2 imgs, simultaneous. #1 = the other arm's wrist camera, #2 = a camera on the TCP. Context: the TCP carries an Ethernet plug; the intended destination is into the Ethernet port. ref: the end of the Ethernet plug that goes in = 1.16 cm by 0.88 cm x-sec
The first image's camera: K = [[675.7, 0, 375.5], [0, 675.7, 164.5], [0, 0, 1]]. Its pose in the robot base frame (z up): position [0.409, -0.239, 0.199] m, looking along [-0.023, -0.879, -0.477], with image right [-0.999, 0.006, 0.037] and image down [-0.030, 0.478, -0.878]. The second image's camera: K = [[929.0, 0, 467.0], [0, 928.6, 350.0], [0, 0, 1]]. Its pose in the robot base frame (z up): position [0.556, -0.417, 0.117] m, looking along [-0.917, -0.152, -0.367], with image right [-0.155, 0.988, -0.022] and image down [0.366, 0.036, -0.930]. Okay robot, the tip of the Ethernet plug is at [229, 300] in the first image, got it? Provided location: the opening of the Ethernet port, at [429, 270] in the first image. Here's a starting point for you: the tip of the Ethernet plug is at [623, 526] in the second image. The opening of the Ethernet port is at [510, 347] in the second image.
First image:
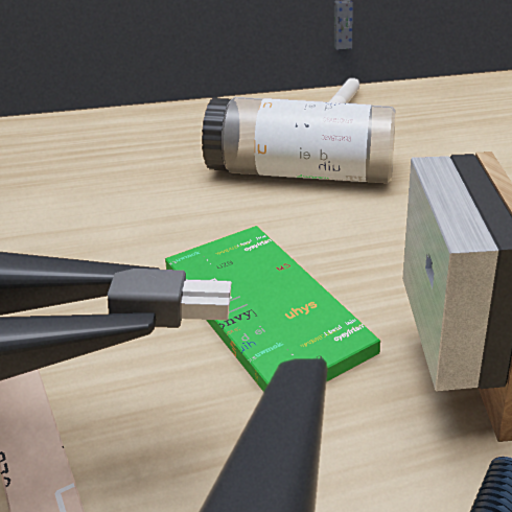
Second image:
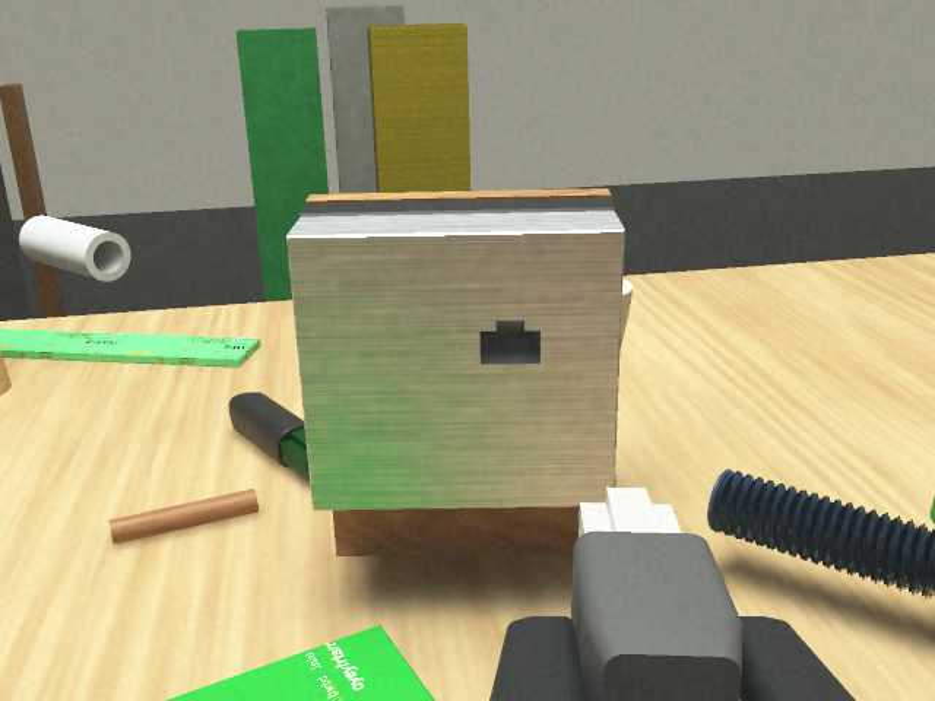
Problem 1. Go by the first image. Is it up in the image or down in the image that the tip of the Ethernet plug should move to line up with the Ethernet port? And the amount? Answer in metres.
up, 0.0057 m

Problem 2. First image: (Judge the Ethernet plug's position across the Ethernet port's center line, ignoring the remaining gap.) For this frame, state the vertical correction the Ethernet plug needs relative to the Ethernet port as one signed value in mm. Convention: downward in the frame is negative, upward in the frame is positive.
+5.7 mm

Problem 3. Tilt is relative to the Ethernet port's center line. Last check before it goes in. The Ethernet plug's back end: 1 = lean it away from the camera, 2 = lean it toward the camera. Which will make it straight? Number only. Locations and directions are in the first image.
1

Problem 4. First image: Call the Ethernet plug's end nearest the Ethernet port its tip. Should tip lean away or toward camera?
toward

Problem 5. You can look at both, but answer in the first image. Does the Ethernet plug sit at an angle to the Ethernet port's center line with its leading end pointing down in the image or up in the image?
down

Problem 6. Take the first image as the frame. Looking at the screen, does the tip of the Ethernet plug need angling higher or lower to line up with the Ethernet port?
Higher

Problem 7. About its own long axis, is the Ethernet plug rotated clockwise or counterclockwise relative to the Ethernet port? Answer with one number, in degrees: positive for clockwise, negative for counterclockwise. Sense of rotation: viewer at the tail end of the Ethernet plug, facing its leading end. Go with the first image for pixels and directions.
1.3

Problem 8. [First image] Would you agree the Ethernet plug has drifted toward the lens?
Yes

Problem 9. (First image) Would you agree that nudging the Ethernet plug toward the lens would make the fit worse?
Yes
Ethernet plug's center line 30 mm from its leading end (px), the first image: [135, 297]
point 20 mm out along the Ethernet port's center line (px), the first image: [375, 274]
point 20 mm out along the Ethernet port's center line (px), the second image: [513, 387]
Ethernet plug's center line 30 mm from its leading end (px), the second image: [658, 663]
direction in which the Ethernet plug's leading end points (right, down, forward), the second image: [0.05, -0.27, 0.96]
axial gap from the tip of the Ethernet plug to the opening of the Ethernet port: 0.0708 m
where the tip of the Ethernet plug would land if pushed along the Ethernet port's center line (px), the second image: [572, 334]
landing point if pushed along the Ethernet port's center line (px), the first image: [438, 286]

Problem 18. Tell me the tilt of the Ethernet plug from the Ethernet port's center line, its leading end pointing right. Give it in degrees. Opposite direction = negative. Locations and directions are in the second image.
1.0

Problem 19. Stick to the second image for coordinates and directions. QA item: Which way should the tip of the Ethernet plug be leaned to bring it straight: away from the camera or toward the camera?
The tip should be leaned 6.2° toward the camera.

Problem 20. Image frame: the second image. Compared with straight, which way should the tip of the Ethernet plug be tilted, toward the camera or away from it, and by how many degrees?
Toward the camera, 6.2°
